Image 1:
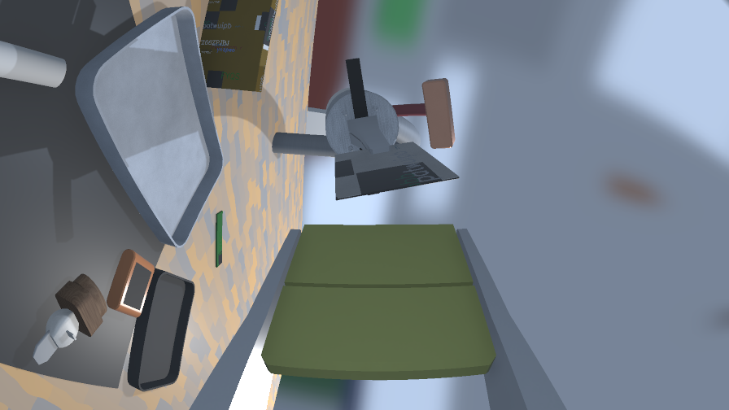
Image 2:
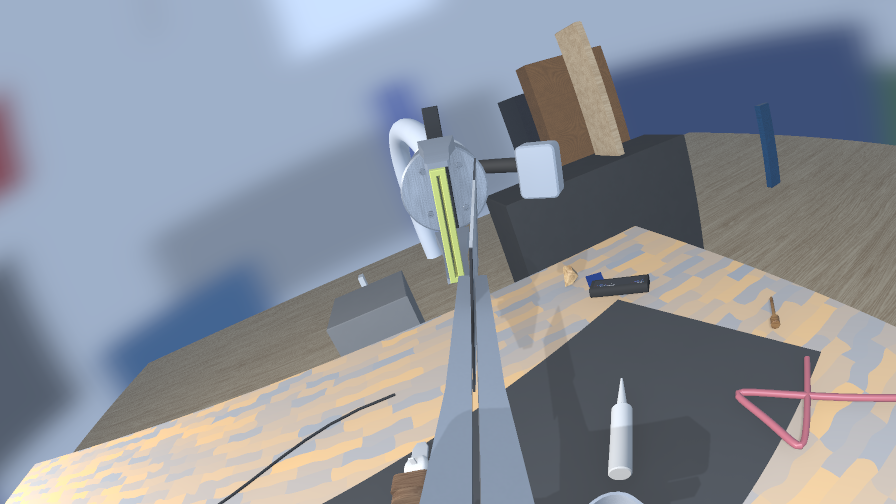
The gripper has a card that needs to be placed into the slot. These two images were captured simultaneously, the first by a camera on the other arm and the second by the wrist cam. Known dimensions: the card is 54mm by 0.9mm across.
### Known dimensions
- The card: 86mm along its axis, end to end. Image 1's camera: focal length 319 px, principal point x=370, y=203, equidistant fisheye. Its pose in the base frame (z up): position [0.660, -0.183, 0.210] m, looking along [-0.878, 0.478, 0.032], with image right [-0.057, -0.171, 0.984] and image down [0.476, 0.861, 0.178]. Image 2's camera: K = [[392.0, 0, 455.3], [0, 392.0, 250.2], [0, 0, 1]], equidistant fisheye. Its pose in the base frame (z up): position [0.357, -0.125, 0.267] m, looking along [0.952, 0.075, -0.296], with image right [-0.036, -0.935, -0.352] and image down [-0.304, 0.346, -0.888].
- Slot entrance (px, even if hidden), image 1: x=378, y=232
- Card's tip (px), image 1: x=399, y=188
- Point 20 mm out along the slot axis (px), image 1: x=378, y=208
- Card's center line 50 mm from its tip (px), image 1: x=382, y=160
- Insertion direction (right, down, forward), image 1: [-0.02, 0.48, -0.88]
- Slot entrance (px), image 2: x=448, y=228
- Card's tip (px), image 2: x=476, y=212
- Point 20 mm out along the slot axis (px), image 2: x=449, y=241
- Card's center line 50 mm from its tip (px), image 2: x=474, y=266
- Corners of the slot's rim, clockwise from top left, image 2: x=437, y=178, x=440, y=178, x=458, y=275, x=455, y=275
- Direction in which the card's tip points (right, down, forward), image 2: [0.06, -0.48, 0.88]
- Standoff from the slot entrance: 10.9 mm
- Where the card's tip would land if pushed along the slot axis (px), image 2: x=474, y=207
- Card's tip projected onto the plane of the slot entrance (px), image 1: x=401, y=200
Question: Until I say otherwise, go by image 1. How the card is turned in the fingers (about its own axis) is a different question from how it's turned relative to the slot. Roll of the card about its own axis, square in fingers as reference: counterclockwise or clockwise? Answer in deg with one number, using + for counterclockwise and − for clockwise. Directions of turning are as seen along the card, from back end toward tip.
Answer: 0
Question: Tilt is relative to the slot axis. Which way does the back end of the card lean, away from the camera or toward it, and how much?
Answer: Away from the camera, 7 degrees.
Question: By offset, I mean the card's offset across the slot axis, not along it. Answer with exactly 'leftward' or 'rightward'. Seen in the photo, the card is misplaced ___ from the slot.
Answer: rightward
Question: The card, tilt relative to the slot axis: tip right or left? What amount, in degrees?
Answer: Right, 8°
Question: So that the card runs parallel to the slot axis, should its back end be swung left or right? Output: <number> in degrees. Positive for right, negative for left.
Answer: 8
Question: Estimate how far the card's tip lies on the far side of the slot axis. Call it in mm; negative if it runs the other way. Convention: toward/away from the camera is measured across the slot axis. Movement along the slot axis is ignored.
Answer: -14.3
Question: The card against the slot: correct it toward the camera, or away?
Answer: away
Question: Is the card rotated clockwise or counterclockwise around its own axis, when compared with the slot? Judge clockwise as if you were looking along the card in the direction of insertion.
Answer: Clockwise
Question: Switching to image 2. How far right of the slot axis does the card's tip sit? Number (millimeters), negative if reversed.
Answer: 15.4
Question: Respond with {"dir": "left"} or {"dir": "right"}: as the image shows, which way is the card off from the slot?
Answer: {"dir": "right"}
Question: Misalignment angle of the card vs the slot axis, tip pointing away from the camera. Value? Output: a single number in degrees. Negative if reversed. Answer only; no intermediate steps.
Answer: -7
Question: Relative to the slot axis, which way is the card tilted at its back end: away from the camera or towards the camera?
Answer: Away
